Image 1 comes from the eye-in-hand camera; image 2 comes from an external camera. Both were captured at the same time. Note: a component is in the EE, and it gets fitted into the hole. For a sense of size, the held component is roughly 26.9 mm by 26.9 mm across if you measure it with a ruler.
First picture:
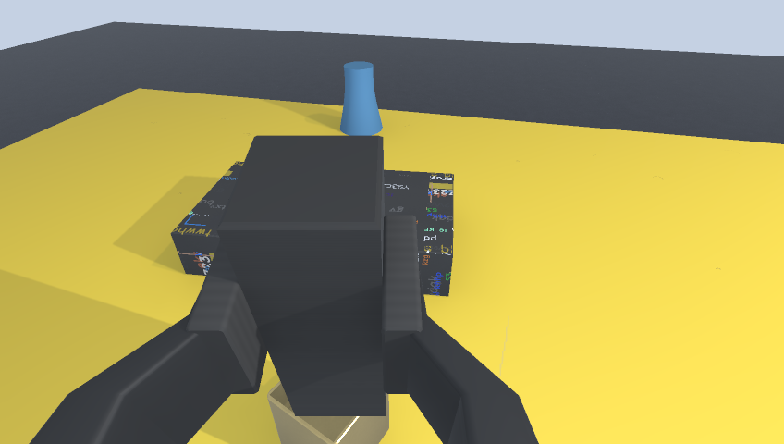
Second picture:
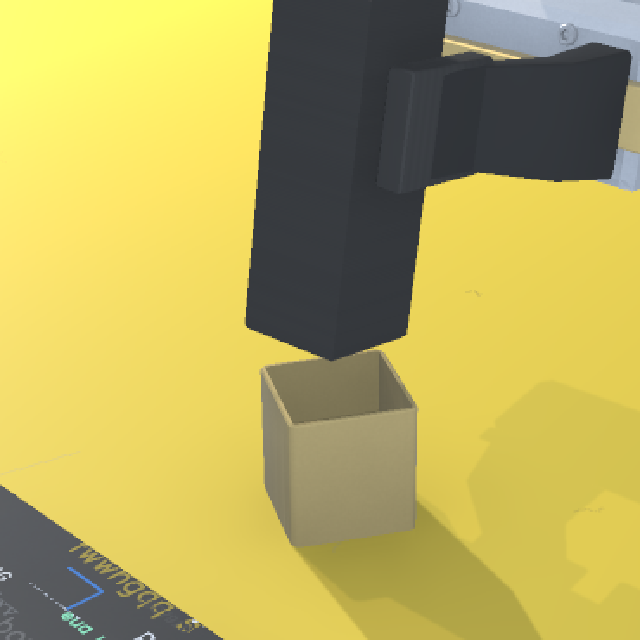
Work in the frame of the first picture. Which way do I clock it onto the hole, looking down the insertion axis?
Clockwise
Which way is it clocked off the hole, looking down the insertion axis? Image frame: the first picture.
Counterclockwise
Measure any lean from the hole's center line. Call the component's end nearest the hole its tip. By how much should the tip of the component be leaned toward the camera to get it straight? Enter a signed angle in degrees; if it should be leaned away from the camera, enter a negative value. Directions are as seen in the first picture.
10°
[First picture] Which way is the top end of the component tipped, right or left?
It's tipped left.
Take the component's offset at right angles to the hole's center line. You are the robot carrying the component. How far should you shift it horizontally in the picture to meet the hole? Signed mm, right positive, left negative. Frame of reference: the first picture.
-5 mm
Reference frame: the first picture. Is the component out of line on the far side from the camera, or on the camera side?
On the camera side, 4 mm.
